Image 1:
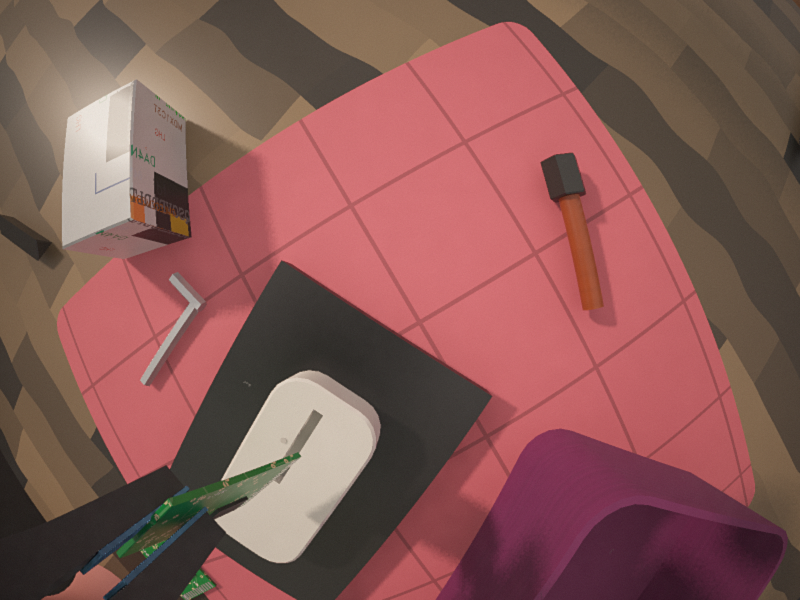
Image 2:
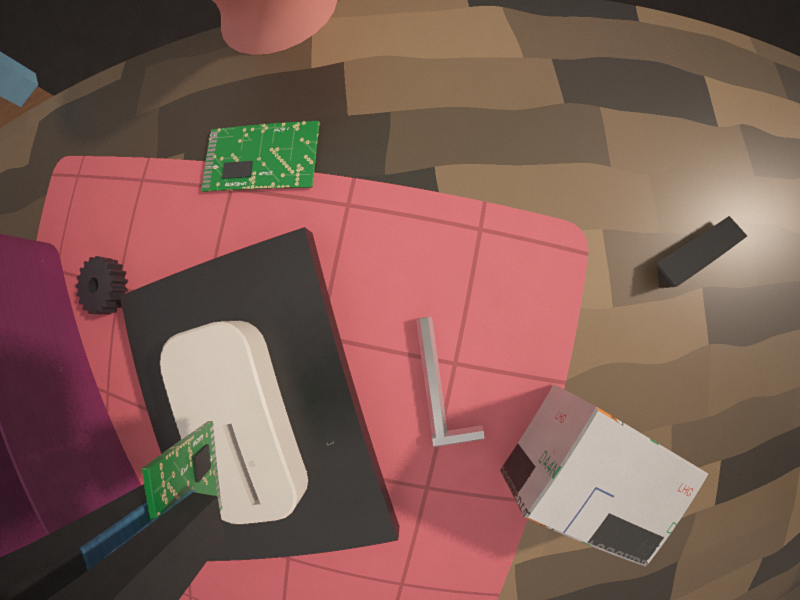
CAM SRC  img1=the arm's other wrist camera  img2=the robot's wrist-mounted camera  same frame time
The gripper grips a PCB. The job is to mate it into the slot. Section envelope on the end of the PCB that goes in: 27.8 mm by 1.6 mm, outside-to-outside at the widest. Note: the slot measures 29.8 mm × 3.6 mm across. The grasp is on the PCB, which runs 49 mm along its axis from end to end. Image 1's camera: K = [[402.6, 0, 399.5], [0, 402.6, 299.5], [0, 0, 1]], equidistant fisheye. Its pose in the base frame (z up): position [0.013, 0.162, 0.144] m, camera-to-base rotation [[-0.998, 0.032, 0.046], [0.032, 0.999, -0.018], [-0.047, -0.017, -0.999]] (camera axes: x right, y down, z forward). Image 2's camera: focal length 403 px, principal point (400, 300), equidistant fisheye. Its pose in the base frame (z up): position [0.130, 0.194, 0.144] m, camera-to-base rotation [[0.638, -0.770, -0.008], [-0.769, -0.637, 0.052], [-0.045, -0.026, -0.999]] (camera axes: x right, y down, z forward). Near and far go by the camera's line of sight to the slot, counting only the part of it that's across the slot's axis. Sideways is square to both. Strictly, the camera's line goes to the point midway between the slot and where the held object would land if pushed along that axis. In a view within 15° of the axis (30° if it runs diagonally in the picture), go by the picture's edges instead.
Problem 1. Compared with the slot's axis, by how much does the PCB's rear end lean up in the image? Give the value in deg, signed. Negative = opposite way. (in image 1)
7

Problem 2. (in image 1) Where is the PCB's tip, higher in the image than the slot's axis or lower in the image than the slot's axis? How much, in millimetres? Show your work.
Tip at (270, 480), slot at (295, 448)
Gap along the axis ≈ 15.6 mm
Pushed straight in, it lands at (286, 461)
Its miss has a component of 13.7 px down in the image
Scale that way ≈ 2.87 px/mm
Offset = 13.7 / 2.87 = 4.8 mm
So: lower, 4.8 mm

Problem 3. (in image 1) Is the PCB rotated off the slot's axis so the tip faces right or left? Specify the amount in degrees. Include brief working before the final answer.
Tip at (270, 480)
30 mm back along its center line: (200, 509)
If it were straight, that would be at (225, 530)
The difference has a component of 25.2 px left
At about 3.9 px/mm, that's 25.2 / 3.9 = 6.5 mm
Its rear end leans asin(6.5 / 30) = 13° that way, so its tip points right
So: right, 13°

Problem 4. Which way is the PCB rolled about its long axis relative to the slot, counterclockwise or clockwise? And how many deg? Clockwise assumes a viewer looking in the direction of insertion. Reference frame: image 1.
clockwise, 14°
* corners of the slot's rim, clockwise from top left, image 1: (313, 408), (323, 415), (279, 484), (270, 478)
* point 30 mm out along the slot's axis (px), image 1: (261, 487)
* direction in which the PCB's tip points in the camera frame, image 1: [0.26, 0.14, 0.95]
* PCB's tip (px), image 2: (214, 465)
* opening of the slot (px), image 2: (241, 465)
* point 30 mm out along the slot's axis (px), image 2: (198, 502)
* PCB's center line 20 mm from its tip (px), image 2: (196, 488)
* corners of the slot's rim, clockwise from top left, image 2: (222, 425), (231, 423), (260, 504), (251, 505)
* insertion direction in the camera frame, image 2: [0.05, 0.03, 1.00]
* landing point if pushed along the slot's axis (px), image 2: (236, 449)

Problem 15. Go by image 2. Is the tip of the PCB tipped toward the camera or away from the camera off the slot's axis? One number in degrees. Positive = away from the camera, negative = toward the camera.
13

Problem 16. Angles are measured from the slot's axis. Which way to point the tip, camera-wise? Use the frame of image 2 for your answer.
Toward the camera.

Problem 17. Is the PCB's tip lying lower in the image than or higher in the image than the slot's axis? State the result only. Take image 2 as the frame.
higher
